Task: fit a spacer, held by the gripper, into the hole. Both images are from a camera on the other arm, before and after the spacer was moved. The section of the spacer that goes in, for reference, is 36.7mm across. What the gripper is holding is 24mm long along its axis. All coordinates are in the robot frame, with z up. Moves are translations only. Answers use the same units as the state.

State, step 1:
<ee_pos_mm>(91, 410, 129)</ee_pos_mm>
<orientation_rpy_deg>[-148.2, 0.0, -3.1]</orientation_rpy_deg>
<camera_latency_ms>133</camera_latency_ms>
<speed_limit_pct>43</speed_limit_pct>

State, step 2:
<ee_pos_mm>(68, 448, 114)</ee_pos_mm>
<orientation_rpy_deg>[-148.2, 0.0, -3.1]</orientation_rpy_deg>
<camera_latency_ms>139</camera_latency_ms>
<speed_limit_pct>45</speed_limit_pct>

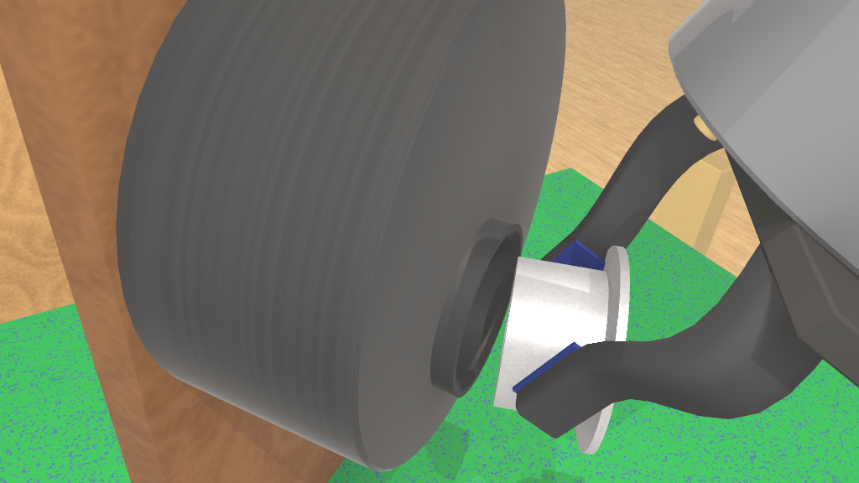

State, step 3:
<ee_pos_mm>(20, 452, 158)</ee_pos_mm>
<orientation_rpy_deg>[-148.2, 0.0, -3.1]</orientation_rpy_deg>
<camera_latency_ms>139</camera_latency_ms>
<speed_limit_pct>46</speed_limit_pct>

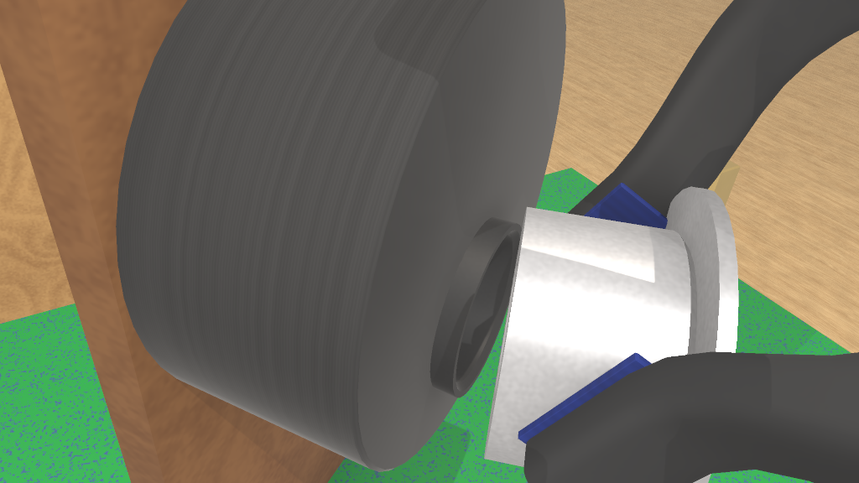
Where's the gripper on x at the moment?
20 mm
